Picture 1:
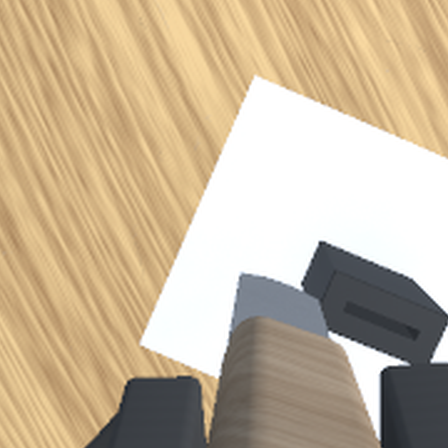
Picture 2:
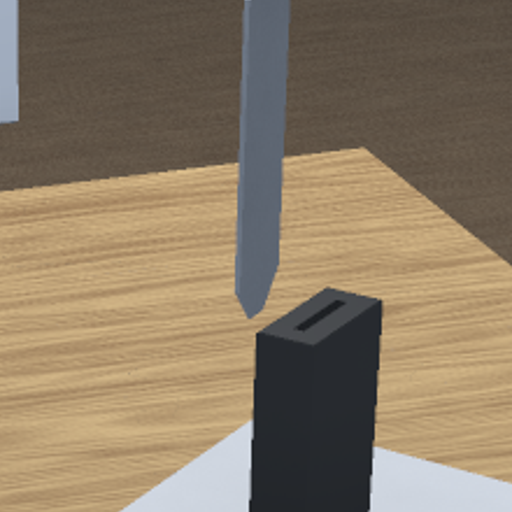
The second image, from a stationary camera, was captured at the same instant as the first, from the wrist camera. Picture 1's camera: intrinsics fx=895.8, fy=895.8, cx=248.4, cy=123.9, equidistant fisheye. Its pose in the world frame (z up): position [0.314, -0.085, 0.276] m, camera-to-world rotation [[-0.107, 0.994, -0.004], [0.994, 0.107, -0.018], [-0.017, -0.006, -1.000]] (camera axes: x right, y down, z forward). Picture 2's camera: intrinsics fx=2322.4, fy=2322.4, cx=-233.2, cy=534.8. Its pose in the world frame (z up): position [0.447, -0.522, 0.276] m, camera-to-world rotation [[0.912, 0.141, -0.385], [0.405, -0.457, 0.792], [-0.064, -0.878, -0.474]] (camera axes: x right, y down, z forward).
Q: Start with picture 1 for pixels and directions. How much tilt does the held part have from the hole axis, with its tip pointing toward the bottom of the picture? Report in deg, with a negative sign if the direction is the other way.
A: 0
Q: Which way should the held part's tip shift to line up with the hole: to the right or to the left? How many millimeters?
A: Right, 24 mm
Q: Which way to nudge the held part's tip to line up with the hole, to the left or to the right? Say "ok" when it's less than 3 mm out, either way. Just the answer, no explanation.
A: Right
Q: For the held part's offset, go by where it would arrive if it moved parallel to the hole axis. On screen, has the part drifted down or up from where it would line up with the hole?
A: Up
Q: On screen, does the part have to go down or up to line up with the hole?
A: Down
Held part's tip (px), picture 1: (278, 282)
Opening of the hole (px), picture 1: (381, 321)
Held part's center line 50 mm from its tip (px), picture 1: (282, 333)
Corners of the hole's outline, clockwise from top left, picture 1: (347, 300), (420, 330), (415, 341), (342, 311)
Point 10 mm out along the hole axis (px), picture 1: (387, 330)
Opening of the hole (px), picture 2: (320, 315)
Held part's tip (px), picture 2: (255, 314)
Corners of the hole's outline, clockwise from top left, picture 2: (292, 328), (336, 299), (347, 302), (304, 331)
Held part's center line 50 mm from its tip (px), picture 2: (264, 80)
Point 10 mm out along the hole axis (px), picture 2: (322, 272)
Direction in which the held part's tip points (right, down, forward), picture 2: [0.06, 0.88, 0.47]
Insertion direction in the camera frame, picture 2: [0.06, 0.88, 0.47]
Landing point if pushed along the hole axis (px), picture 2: (253, 357)
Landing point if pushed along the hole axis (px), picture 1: (277, 275)
